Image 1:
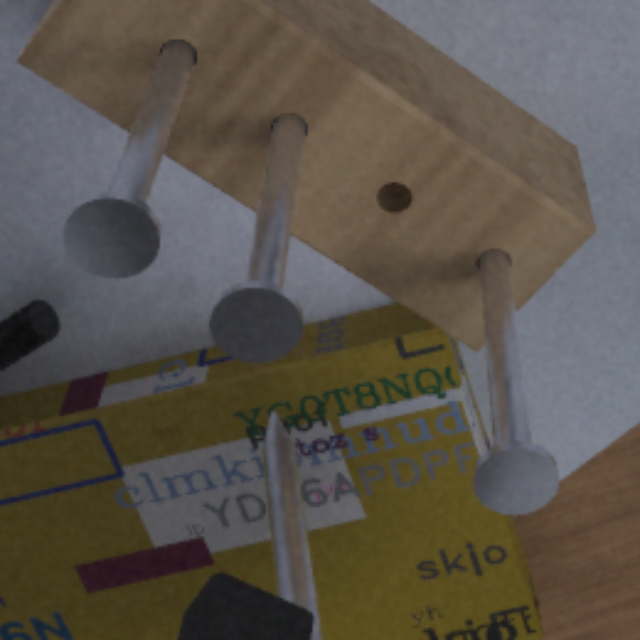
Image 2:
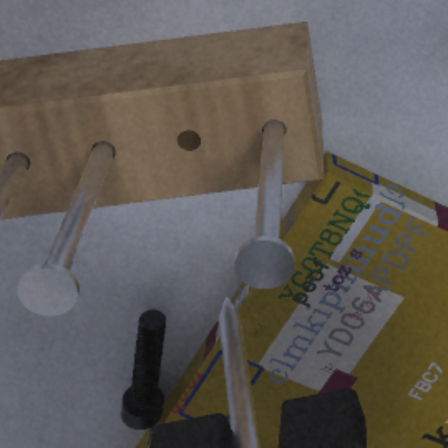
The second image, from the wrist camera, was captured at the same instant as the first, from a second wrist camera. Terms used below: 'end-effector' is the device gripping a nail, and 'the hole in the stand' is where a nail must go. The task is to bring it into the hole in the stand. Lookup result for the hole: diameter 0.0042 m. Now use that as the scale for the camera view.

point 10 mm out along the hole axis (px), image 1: (393, 247)
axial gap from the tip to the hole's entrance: 9.8 mm
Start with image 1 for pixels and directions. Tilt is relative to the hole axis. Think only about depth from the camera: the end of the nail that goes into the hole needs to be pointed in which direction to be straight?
Away from the camera
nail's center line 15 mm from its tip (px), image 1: (286, 516)
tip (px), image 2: (226, 298)
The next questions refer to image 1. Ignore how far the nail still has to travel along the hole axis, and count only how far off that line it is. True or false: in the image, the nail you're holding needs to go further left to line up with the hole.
False
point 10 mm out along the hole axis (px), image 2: (181, 173)
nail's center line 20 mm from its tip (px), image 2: (237, 379)
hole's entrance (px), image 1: (394, 197)
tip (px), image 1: (273, 412)
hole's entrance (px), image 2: (188, 140)
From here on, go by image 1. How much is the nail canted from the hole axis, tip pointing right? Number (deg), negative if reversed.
-11
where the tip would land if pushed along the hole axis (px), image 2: (231, 260)
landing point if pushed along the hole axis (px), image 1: (281, 357)
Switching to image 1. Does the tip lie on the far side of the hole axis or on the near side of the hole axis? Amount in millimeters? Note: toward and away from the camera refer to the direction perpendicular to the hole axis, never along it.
24.3 mm to the far side
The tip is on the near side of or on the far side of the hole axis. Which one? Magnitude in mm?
24.3 mm to the far side
